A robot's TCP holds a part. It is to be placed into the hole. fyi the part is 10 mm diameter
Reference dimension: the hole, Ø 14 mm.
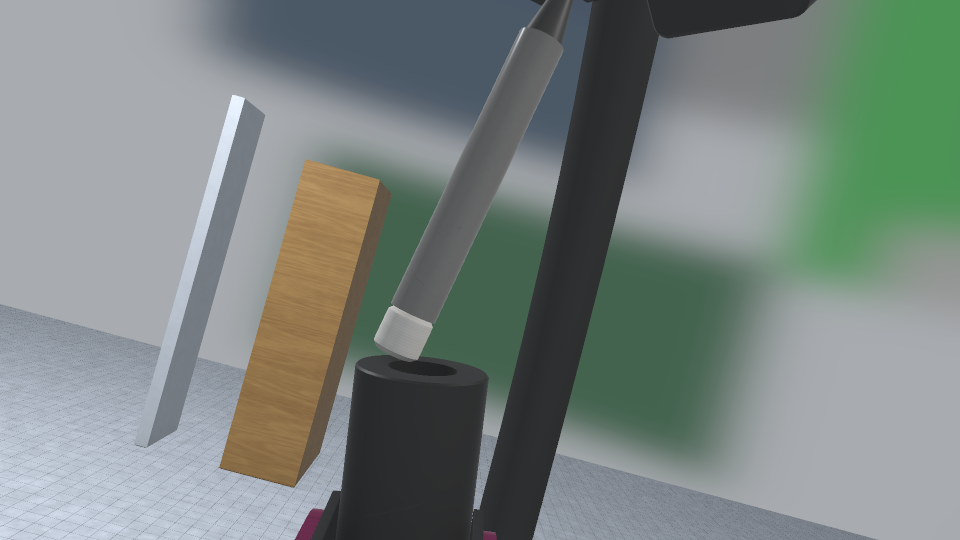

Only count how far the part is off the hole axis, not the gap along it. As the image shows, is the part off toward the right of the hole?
No
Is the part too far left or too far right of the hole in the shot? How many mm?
Left, 6.1 mm
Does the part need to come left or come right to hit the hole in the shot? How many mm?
Right, 6.1 mm
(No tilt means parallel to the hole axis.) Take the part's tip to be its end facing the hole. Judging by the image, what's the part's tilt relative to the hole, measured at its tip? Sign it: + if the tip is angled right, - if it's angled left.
-19°
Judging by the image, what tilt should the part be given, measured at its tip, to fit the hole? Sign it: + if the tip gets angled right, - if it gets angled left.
19°
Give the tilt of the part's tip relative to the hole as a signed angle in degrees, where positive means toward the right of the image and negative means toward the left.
-19°
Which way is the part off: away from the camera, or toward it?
away
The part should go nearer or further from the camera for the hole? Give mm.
Nearer, 5.0 mm.
